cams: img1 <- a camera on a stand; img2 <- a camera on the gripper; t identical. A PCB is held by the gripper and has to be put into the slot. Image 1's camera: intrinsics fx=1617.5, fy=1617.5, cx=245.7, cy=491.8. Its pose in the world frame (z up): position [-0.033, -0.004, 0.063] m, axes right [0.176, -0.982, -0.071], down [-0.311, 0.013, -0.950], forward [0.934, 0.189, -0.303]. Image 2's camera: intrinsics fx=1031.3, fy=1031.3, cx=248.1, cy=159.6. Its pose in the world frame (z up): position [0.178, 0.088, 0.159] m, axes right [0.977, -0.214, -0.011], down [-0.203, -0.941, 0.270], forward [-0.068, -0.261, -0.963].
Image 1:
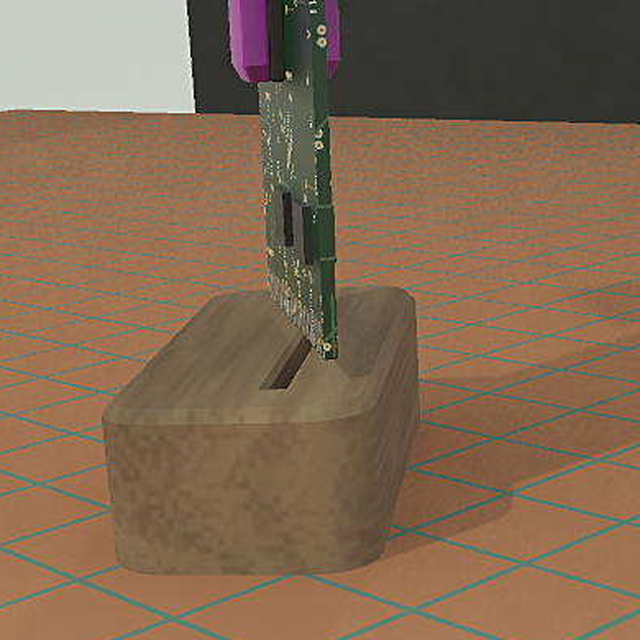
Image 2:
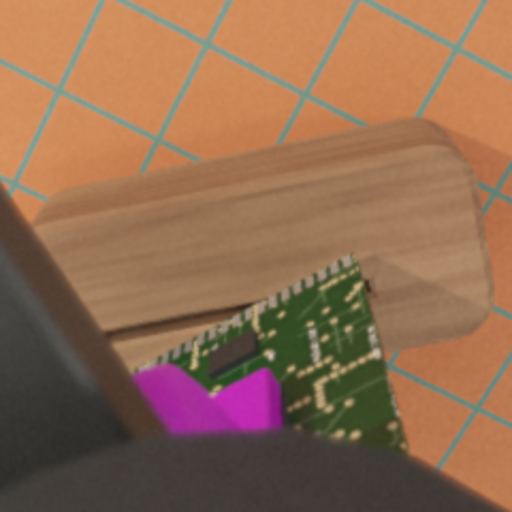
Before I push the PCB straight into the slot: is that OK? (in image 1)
Not yet. Turn the PCB 18° clockwise, as seen from its back end. Then slide it straight in.
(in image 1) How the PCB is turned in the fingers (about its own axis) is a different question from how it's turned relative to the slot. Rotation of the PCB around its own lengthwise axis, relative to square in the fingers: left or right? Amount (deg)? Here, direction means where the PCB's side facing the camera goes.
0°
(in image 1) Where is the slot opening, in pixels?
(301, 345)
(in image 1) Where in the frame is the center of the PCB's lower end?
(300, 324)
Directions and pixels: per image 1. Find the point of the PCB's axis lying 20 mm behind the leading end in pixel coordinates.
(292, 159)
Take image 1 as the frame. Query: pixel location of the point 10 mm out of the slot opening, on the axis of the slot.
(296, 265)
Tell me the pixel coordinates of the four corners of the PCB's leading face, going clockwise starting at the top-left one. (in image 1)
(269, 295), (281, 294), (337, 358), (323, 360)
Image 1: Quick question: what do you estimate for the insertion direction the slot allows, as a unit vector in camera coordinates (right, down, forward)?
[0.07, 0.95, 0.30]
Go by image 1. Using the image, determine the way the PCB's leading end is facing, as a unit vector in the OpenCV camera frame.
[0.05, 0.95, 0.30]
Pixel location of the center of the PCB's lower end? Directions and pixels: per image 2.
(231, 322)
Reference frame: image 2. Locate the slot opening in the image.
(231, 315)
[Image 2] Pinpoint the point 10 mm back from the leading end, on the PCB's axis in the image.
(230, 354)
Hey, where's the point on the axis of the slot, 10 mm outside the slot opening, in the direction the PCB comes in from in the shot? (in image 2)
(229, 345)
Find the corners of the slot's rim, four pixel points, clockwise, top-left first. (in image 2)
(93, 335), (369, 281), (372, 294), (96, 348)
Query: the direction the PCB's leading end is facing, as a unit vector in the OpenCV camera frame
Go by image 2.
[0.00, -0.28, 0.96]
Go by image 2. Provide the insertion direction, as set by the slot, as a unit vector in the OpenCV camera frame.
[0.01, -0.27, 0.96]
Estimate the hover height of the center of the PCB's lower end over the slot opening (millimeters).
2.7
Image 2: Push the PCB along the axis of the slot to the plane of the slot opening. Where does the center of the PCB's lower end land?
(231, 315)
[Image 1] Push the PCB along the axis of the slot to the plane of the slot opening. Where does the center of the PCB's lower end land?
(301, 345)
